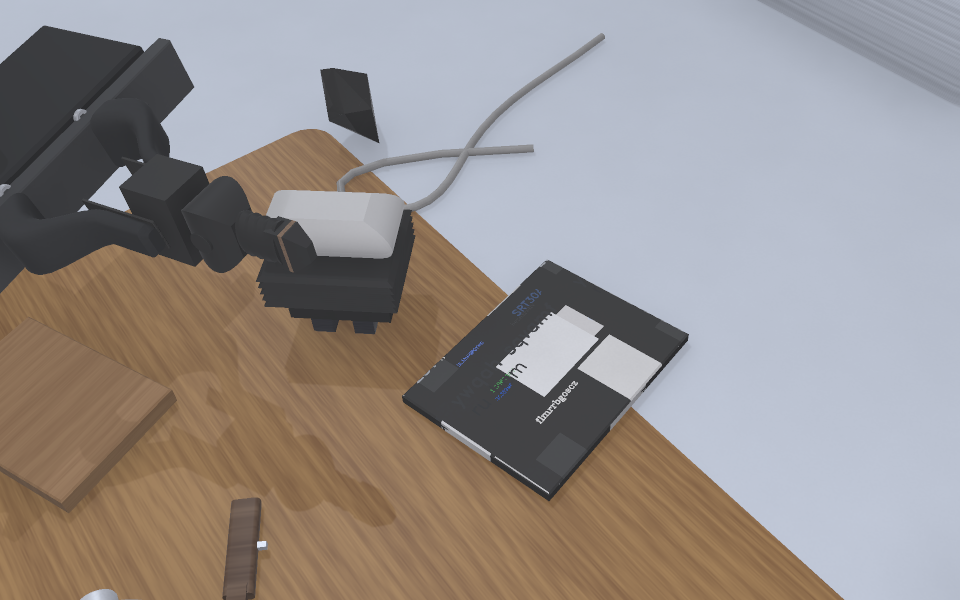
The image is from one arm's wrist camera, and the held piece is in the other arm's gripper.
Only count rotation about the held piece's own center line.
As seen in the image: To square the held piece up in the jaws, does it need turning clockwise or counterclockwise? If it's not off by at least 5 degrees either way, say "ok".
counterclockwise
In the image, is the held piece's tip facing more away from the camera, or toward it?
toward
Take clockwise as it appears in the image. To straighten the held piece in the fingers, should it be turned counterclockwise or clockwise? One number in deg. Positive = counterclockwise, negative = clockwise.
7
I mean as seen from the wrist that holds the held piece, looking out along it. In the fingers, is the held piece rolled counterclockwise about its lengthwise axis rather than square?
yes
